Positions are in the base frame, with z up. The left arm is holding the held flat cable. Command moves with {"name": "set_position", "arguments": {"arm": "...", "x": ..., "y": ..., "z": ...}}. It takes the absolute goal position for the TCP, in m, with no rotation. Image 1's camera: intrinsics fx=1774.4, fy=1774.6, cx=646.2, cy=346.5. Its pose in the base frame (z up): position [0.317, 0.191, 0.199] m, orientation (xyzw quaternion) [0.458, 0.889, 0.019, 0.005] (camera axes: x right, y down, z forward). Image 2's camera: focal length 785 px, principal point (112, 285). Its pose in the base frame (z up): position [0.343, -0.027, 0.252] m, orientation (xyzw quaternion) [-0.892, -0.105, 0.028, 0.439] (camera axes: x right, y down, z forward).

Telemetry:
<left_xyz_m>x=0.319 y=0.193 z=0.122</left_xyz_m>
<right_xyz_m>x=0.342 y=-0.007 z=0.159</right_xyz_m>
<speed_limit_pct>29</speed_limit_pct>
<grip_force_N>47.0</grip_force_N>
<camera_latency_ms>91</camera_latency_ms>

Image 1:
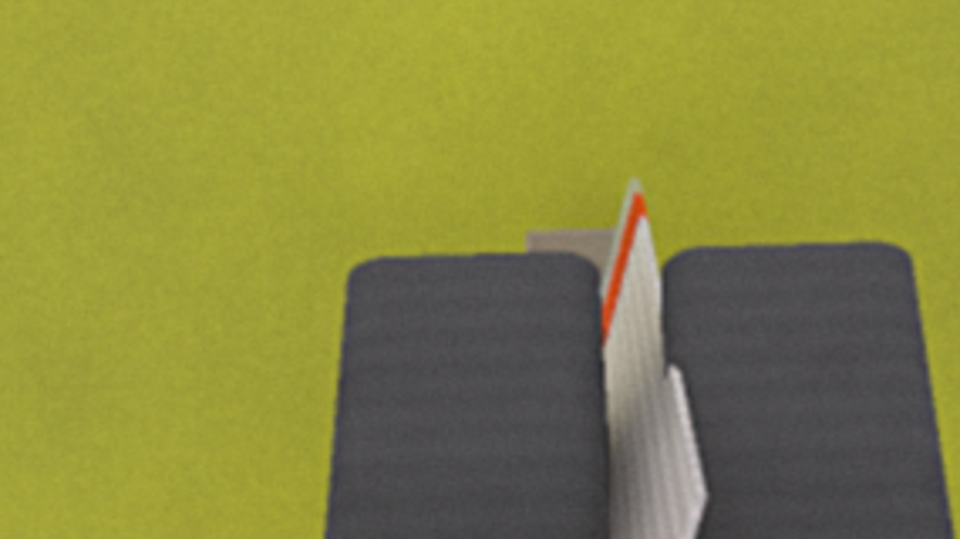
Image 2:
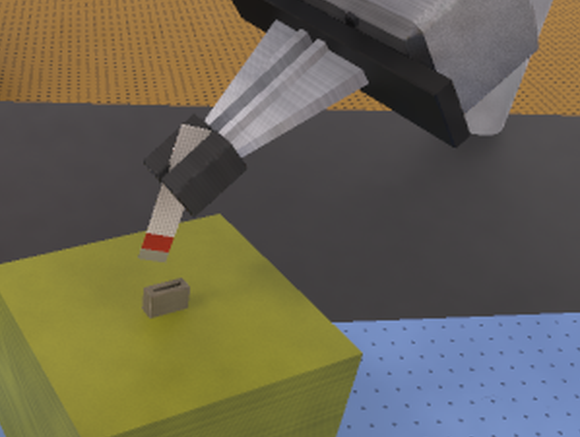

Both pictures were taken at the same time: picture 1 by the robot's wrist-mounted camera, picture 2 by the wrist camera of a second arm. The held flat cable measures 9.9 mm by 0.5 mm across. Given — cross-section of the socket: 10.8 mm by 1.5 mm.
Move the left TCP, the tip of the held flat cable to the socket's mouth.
{"name": "set_position", "arguments": {"arm": "left", "x": 0.325, "y": 0.194, "z": 0.111}}
